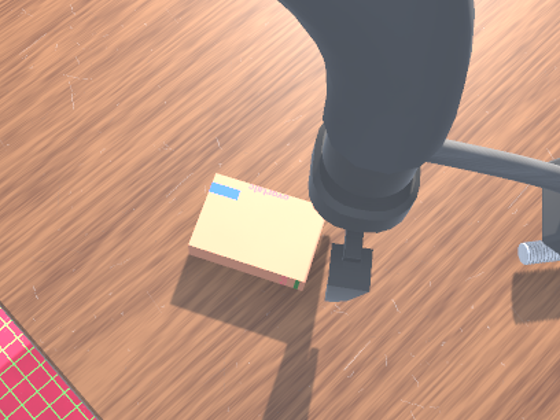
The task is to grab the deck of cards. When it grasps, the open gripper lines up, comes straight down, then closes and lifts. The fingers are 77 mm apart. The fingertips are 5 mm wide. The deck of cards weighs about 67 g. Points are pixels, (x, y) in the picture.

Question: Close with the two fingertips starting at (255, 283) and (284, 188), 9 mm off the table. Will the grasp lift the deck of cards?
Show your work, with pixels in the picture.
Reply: Way in: clear.
The fingers overlap it by 8 mm from their tips.
Width at the pads: 59 mm
Once gripped, the pads press on it head-on.
Weight: about 67 g
Center of mass: (258, 231), 9 mm horizontally from the middle of where it's gripped
The pads can hold that.
Answer: Yes.
